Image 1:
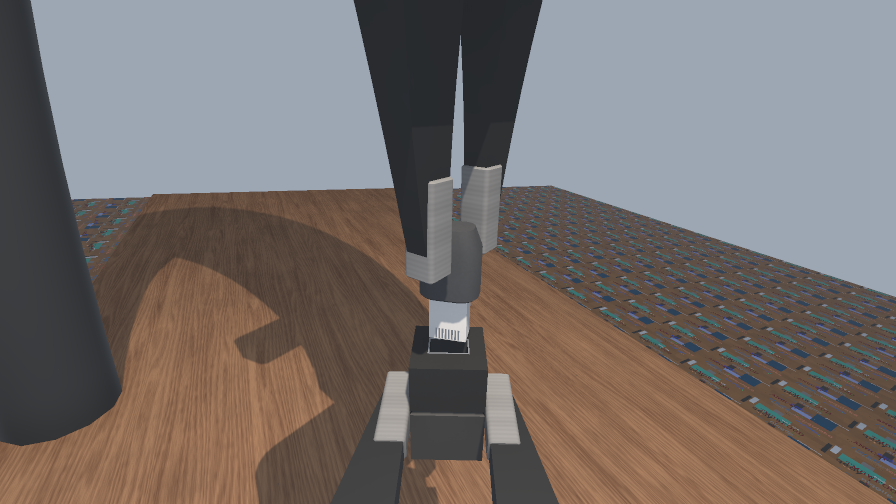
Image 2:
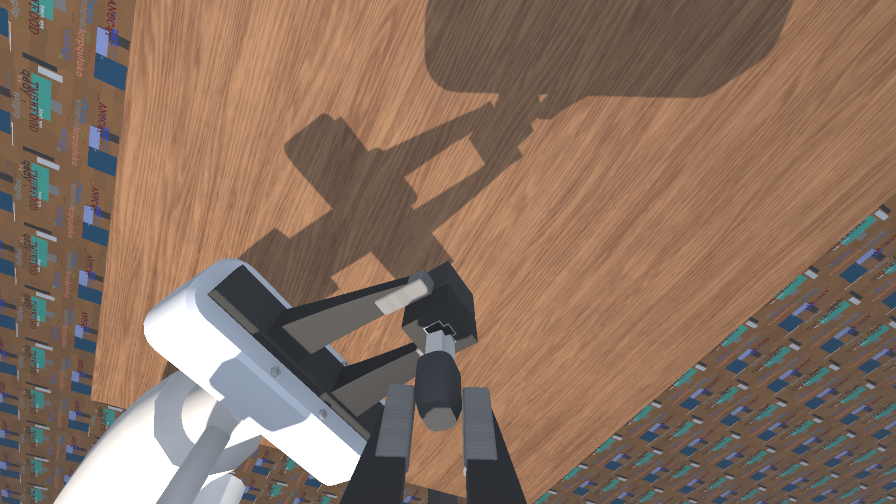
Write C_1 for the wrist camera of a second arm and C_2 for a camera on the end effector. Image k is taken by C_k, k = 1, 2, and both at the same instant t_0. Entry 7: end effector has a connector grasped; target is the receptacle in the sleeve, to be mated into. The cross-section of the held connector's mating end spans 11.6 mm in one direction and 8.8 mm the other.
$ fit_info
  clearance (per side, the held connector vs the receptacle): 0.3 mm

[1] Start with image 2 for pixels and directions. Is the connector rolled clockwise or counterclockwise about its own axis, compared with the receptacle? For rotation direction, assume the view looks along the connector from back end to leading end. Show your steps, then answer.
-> Across its leading end, its midline runs from (429, 345) to (449, 339)
Matched to the receptacle, that would run from (430, 347) to (448, 337)
So it's rolled about 12° clockwise
Answer: clockwise
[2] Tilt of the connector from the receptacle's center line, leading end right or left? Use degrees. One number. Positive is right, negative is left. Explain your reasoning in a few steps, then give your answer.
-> Leading end at (439, 342)
30 mm back along its center line: (438, 401)
If it were straight, that would be at (437, 401)
The difference has a component of 0.6 px right
At about 3.02 px/mm, that's 0.6 / 3.02 = 0.2 mm
Its back end leans asin(0.2 / 30) = 0° that way
Answer: 0
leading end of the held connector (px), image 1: (449, 334)
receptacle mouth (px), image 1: (448, 345)
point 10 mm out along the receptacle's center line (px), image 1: (449, 319)
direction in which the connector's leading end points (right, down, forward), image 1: [-0.02, 0.93, 0.36]
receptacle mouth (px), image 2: (439, 335)
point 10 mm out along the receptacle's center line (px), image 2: (439, 351)
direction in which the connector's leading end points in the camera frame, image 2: [0.00, -0.43, 0.90]
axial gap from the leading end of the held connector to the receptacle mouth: 4.4 mm
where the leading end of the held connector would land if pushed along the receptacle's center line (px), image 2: (439, 335)
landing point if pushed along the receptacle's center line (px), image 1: (449, 346)
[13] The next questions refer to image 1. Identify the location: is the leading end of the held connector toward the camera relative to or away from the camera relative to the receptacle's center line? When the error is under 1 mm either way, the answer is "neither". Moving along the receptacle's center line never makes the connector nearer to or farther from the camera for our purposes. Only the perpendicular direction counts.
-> neither
